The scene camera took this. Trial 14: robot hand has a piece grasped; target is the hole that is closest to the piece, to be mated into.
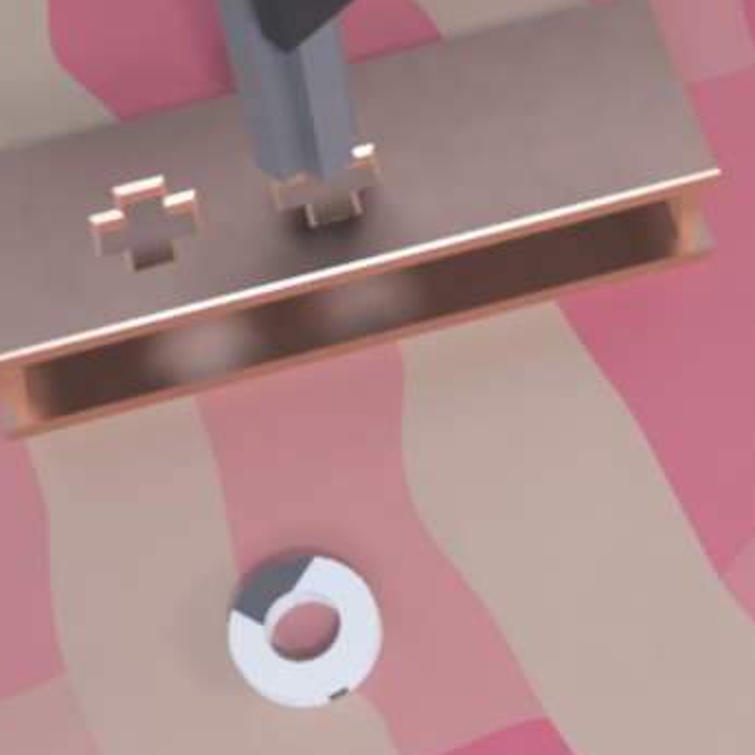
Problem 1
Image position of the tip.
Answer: (307, 151)
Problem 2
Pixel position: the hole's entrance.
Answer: (325, 178)
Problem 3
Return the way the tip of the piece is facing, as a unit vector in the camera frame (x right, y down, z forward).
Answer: [0.04, 0.56, 0.83]
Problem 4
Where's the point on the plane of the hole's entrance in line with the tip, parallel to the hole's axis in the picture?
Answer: (316, 179)
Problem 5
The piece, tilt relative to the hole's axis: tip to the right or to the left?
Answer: left
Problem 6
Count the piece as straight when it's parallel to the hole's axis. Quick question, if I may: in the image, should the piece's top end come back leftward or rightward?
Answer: It should come back 5° leftward.
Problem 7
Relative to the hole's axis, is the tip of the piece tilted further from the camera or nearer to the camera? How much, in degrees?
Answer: 8° nearer
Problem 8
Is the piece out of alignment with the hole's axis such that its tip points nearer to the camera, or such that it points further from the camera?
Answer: nearer
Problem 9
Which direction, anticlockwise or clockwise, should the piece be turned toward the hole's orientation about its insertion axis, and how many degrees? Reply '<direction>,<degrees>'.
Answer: clockwise,33
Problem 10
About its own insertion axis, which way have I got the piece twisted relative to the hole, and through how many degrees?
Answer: Counterclockwise, through 33 degrees.
